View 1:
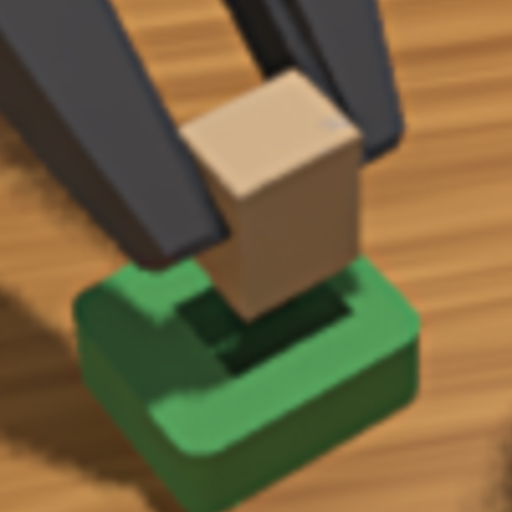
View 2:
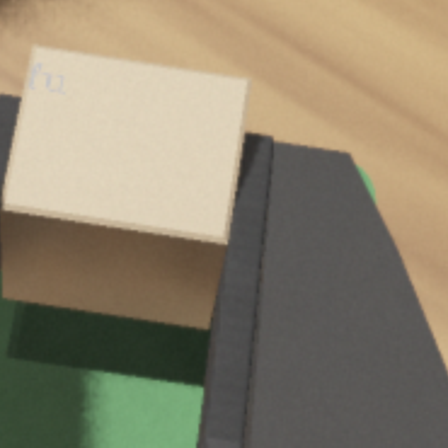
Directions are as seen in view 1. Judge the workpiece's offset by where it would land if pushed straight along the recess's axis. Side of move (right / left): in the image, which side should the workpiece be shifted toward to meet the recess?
Left

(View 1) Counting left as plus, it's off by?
-1.5 mm
